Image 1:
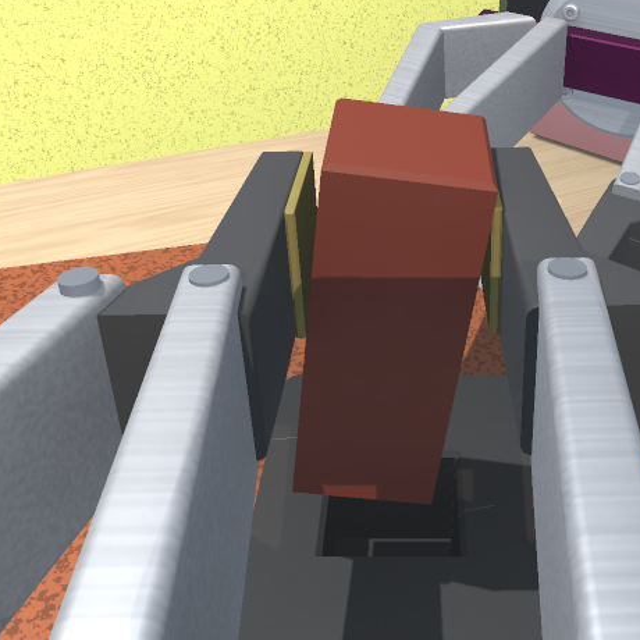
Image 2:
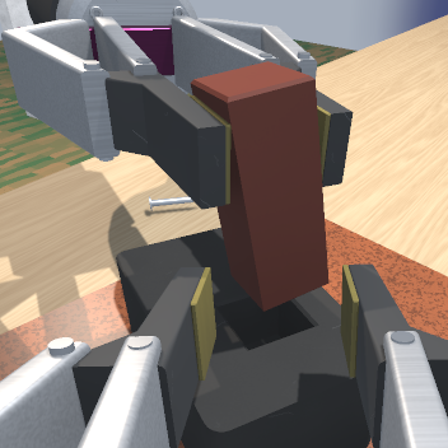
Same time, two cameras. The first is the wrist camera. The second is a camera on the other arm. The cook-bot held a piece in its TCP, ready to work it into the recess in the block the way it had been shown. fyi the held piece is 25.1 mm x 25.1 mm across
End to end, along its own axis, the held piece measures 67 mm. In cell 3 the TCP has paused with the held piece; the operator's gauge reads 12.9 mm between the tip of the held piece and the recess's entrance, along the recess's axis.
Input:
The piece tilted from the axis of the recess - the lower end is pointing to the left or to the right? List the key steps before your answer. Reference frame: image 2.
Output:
Lower end at [279, 281]
50 mm back along its center line: [259, 140]
If it were straight, that would be at [283, 140]
The difference has a component of 24.1 px to the left
At about 3.5 px/mm, that's 24.1 / 3.5 = 6.9 mm
Its tail end leans asin(6.9 / 50) = 8° that way, so its lower end points to the right
=> right
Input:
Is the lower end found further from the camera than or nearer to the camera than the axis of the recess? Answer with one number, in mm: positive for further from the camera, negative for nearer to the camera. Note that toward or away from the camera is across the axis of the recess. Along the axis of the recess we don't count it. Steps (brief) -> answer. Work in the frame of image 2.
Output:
Image 2: lower end at [279, 281], recess at [265, 314]
Image 1: lower end at [365, 449], recess at [393, 499]
Let g be the gap along the axis, d the offset away from image 2's camera, and s the offset to the right in image 2
s ≈ 4.8 mm
In image 2 it looks 11.5 mm out along the axis: 0.77 g + 0.64 d - 0.01 s = 11.5
In image 1 it looks 9.1 mm out along the axis: 0.7 g - 0.62 d + 0.35 s = 9.1
Solving: g = 12.9 mm, d = 2.6 mm
=> +2.6
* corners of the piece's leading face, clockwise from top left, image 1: [311, 401], [424, 412], [425, 503], [297, 491]
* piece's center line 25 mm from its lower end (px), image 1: [380, 349]
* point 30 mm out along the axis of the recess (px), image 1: [393, 378]
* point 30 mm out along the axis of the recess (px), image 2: [265, 242]
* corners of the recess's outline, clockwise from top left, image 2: [217, 304], [279, 285], [314, 324], [248, 348]
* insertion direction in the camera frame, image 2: [-0.04, 0.78, 0.62]
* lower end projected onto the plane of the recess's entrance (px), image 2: [278, 310]
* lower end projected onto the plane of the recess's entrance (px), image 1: [366, 498]
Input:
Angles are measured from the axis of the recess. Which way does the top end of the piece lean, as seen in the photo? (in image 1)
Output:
Right
